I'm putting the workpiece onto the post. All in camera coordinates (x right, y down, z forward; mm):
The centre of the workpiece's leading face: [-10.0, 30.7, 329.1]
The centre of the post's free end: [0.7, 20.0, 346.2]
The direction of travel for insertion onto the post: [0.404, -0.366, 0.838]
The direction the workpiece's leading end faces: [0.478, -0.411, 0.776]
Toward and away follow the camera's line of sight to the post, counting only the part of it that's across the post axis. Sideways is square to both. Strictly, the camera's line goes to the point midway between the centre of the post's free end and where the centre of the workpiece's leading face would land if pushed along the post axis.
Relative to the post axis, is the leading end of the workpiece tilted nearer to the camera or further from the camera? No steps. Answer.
nearer

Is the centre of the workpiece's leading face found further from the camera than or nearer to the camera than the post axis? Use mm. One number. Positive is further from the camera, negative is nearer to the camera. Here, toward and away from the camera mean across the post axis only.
3

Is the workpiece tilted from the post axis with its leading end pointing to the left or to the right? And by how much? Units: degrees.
right, 1 deg
